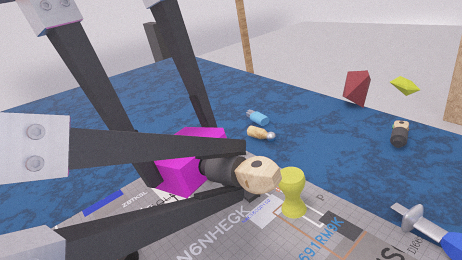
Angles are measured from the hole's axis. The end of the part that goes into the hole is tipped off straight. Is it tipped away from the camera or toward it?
toward

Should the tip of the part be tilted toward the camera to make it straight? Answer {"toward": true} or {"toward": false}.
{"toward": false}

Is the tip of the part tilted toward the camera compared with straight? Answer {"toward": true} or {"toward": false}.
{"toward": true}
